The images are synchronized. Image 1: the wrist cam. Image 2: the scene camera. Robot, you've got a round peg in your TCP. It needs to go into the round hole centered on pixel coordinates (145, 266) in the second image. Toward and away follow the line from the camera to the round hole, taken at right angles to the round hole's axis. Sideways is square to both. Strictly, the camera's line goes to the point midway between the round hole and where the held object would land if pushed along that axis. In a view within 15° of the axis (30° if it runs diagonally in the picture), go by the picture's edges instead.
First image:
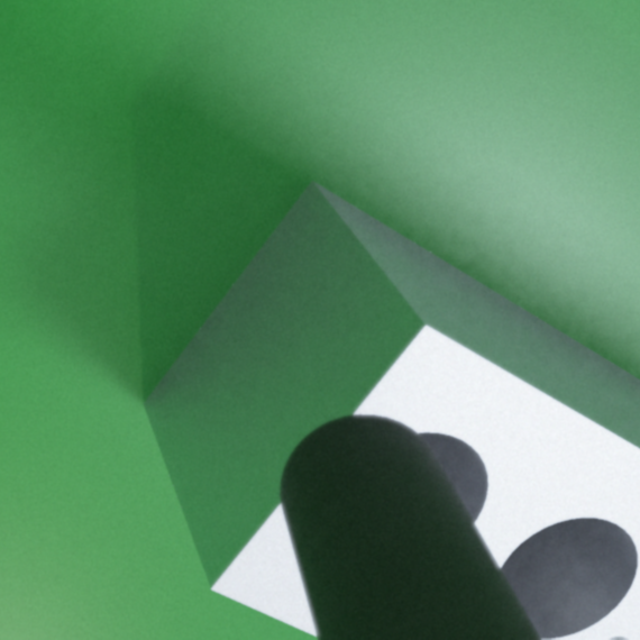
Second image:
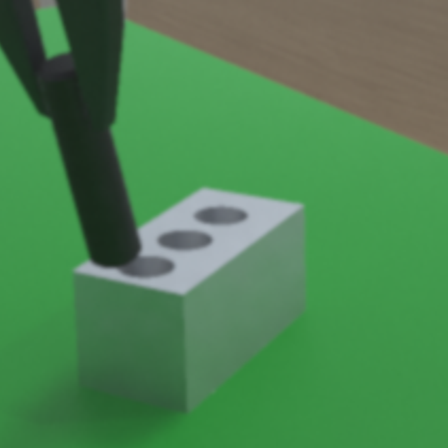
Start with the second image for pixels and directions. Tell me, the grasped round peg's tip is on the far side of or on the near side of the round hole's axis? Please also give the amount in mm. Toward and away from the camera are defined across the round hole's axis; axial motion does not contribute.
near side, 12.1 mm
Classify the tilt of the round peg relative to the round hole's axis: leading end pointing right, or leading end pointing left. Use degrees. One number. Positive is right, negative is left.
11
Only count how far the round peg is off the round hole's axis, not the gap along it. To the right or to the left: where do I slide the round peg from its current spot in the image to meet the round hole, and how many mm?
To the right, 10.3 mm
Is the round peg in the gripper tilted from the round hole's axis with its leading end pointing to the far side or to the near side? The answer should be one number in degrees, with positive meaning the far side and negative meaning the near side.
11
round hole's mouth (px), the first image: (411, 500)
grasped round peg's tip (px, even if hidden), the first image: (358, 482)
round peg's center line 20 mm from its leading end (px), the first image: (391, 563)
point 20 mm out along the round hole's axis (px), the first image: (474, 602)
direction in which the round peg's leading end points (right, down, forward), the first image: [0.02, -0.24, 0.97]
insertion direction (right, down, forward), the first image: [-0.16, -0.42, 0.89]
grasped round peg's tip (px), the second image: (116, 256)
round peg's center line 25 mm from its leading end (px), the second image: (100, 197)
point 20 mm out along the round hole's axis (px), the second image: (143, 214)
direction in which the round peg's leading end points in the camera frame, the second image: [0.25, 0.91, 0.34]
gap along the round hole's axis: 9.0 mm
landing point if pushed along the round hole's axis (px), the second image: (117, 280)
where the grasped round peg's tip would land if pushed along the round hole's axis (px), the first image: (334, 440)
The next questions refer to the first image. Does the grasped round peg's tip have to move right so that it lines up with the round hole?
yes
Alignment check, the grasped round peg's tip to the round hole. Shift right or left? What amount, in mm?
right, 4.6 mm
